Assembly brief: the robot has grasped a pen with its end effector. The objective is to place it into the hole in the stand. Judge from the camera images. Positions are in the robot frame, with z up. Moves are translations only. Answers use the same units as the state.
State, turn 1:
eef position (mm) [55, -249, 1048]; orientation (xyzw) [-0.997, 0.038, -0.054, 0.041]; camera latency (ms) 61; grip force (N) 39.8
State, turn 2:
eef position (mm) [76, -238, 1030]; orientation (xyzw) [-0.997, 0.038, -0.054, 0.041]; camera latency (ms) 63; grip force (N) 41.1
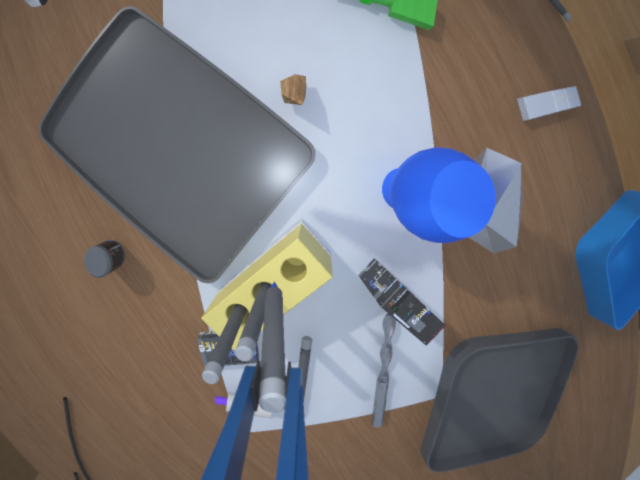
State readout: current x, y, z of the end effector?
[76, -238, 1030]
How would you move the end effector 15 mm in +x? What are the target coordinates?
[91, -238, 1030]
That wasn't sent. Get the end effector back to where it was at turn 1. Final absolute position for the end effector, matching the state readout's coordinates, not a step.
[55, -249, 1048]
